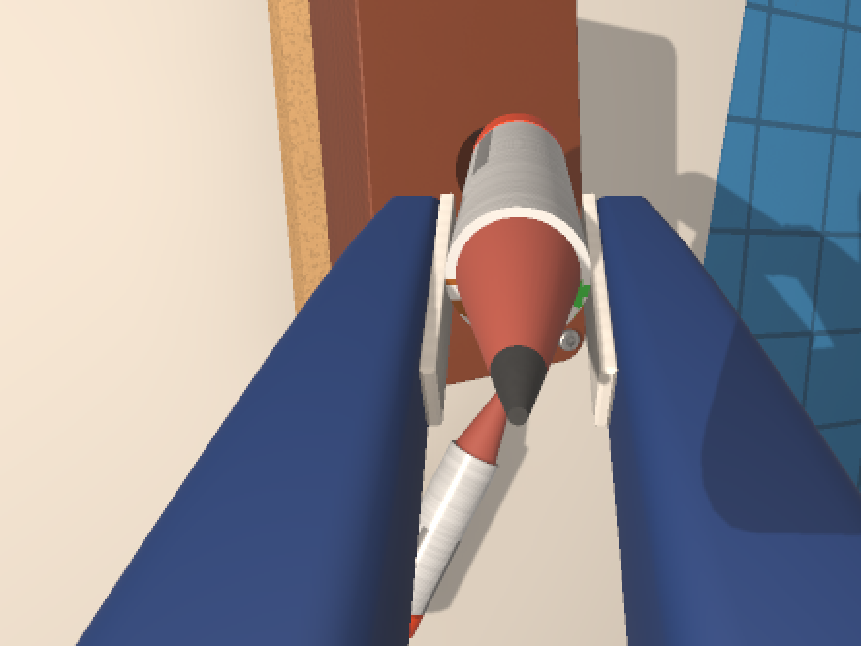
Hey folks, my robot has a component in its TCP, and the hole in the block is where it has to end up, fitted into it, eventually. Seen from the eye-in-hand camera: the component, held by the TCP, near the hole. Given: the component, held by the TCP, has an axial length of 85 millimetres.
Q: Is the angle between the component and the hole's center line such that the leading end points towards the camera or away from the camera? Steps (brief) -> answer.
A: Leading end at (518, 157)
50 mm back along its center line: (518, 253)
If it were straight, that would be at (696, 162)
The difference has a component of 142.7 px towards the camera
At about 6.59 px/mm, that's 142.7 / 6.59 = 21.7 mm
Its tail end leans asin(21.7 / 50) = 26° that way, so its leading end points away from the camera
=> Away

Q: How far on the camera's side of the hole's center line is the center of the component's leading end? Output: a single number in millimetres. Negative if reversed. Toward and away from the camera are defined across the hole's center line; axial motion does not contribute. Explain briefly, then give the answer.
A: Leading end at (518, 157), hole at (496, 169)
Gap along the axis ≈ 26.5 mm
Pushed straight in, it lands at (462, 155)
Its miss has a component of 34.2 px towards the camera
Scale that way ≈ 4.1 px/mm
Offset = 34.2 / 4.1 = 8.3 mm
=> +8.3

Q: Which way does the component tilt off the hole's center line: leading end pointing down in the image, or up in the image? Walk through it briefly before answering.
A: Leading end at (518, 157)
50 mm back along its center line: (518, 253)
If it were straight, that would be at (696, 162)
The difference has a component of 98.3 px down in the image
At about 7.94 px/mm, that's 98.3 / 7.94 = 12.4 mm
Its tail end leans asin(12.4 / 50) = 14° that way, so its leading end points up in the image
=> Up
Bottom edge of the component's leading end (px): (516, 194)
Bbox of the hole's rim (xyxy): [455, 124, 535, 213]
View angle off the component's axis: 14 degrees
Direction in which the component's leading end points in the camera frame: [0.00, -0.36, 0.93]
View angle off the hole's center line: 26 degrees
